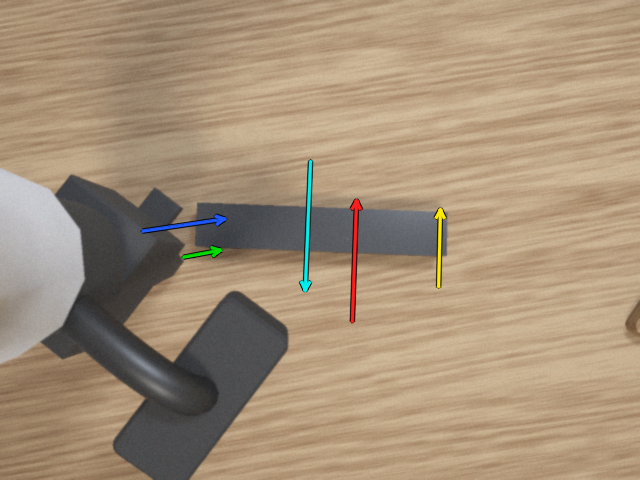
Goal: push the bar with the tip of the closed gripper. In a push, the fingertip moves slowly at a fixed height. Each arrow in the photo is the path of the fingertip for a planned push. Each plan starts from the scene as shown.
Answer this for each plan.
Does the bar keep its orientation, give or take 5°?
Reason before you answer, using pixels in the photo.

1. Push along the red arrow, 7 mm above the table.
Center of mass: (321, 230)
Path: (352, 321) to (356, 200)
Looking along the push, its line passes 25 mm right of the center of mass.
Pushing on the right turns it counterclockwise.
Answer: No

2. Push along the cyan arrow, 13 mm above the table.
Center of mass: (321, 230)
Path: (310, 161) to (305, 290)
Looking along the push, its line passes 10 mm right of the center of mass.
Pushing on the right turns it counterclockwise.
Answer: No

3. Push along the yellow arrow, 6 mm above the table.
Center of mass: (321, 230)
Path: (438, 286) to (440, 209)
Looking along the push, its line passes 88 mm right of the center of mass.
Pushing on the right turns it counterclockwise.
Answer: No
